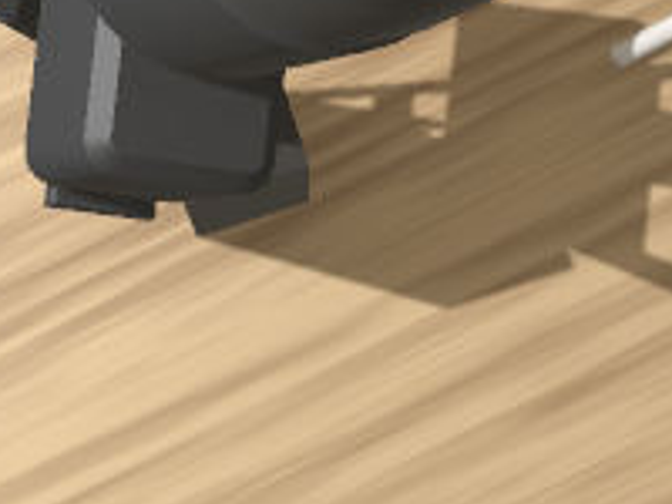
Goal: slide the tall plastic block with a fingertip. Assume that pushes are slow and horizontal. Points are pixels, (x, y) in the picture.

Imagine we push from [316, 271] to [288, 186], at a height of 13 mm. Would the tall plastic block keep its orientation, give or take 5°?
No.
